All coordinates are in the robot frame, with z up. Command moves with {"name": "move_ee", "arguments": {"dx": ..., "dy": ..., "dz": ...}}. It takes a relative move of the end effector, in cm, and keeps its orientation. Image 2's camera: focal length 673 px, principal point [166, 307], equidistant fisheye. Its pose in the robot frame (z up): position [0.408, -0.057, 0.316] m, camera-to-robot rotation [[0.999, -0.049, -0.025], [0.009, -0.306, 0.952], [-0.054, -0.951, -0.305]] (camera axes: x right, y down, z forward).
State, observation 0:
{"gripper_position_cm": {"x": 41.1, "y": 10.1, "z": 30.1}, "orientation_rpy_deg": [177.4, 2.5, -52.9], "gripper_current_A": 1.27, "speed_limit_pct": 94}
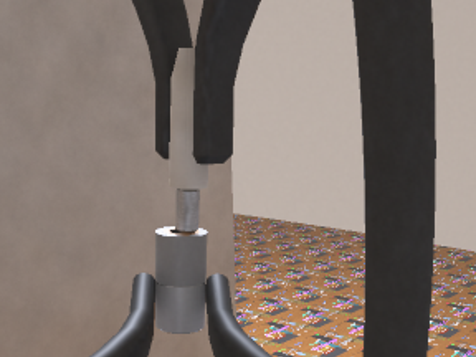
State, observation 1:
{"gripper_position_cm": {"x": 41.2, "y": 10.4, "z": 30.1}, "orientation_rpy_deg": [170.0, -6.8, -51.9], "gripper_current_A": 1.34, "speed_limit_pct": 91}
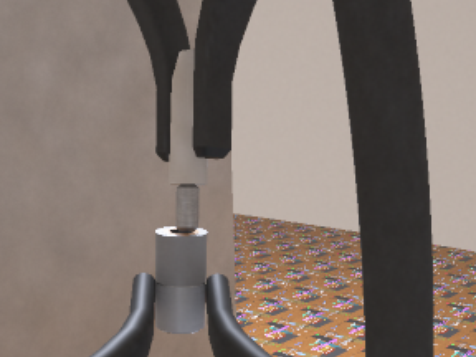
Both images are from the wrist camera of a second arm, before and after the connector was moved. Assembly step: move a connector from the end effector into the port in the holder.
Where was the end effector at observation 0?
{"x": 41.1, "y": 10.1, "z": 30.1}

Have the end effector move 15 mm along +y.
{"name": "move_ee", "arguments": {"dx": 0.0, "dy": 1.5, "dz": 0.0}}
